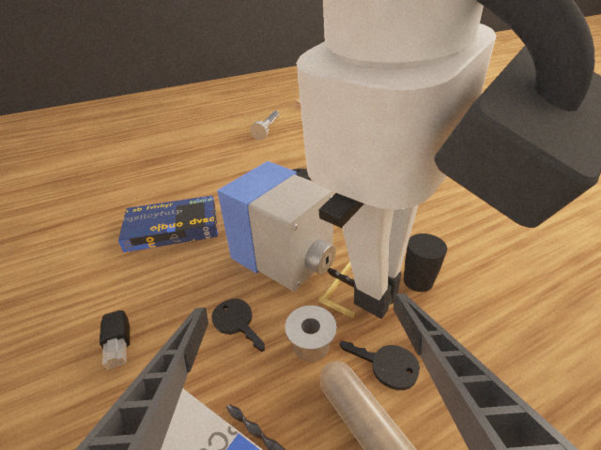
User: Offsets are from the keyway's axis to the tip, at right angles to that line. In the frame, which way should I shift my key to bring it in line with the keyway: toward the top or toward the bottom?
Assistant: top
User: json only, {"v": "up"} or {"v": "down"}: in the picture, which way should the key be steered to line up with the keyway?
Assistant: {"v": "up"}
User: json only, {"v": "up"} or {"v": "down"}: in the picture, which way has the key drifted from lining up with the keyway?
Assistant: {"v": "down"}
